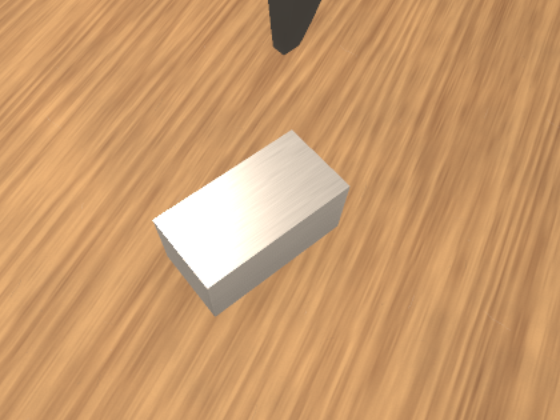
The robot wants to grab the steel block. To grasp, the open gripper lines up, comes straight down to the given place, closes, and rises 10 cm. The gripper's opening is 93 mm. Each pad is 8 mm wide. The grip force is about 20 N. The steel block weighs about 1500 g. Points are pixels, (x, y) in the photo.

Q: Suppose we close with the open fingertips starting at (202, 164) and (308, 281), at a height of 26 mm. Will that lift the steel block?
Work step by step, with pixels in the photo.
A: Way in: clear.
The fingers overlap it by 18 mm from their tips.
Width at the pads: 46 mm
Once gripped, the pads press on it head-on.
Weight: about 1500 g
Center of mass: (253, 223), 2 mm horizontally from the middle of where it's gripped
The pads can hold that.
Answer: Yes
